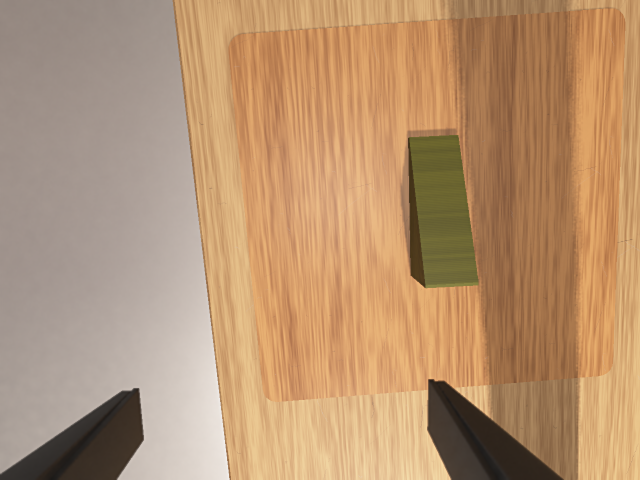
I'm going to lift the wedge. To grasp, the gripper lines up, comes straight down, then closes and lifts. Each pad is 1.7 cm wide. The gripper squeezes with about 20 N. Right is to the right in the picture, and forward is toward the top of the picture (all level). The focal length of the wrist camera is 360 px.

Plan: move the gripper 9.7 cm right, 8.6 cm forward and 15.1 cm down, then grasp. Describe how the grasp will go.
It's held firmly, and lifts cleanly.

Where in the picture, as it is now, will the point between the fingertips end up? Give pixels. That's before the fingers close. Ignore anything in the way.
[439, 163]

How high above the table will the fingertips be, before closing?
0.8 cm

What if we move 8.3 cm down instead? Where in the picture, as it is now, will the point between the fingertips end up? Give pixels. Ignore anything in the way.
[297, 316]

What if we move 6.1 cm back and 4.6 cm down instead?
[294, 473]
